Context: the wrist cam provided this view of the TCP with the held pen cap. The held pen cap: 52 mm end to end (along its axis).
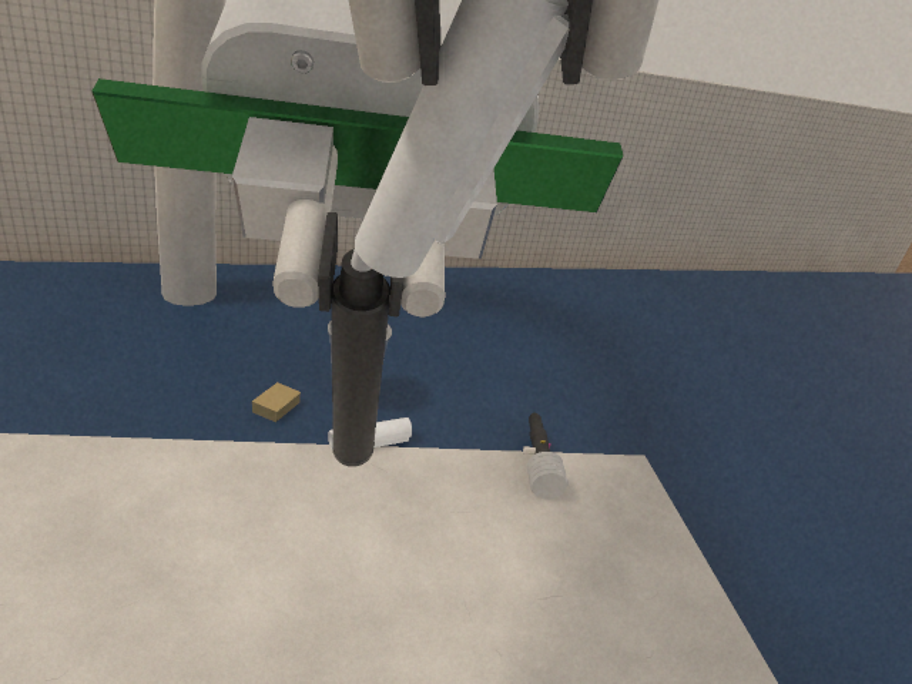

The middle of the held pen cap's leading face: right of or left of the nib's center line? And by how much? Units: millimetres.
right, 5 mm

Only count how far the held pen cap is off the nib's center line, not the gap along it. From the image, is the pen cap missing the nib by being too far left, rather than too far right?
No

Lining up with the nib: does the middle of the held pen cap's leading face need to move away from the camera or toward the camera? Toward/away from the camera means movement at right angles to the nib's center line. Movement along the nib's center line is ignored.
away

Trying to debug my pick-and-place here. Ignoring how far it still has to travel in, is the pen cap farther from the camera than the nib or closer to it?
Closer

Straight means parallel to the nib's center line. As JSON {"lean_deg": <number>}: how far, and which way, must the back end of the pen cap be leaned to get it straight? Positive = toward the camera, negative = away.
{"lean_deg": 6.5}

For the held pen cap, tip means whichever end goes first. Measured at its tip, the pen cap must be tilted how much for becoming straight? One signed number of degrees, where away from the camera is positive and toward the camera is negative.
+6.5°

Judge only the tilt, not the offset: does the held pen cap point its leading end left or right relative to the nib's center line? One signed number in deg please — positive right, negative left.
-16.6

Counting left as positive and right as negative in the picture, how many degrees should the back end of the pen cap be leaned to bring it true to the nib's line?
16.6°

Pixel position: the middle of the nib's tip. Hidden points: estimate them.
(363, 243)

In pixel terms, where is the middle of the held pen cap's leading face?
(387, 252)

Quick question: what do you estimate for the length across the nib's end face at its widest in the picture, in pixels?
14 px

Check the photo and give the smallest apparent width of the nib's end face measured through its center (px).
10 px

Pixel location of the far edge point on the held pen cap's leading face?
(387, 230)

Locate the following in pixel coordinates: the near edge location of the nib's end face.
(363, 248)

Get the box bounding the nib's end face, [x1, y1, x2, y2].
[356, 238, 370, 248]

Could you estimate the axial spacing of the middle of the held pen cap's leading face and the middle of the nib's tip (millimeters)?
3 mm

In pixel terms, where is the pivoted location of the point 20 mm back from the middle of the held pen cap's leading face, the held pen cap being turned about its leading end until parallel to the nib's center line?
(395, 169)

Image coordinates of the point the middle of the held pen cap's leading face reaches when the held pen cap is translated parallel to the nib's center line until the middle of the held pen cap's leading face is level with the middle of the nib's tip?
(386, 264)
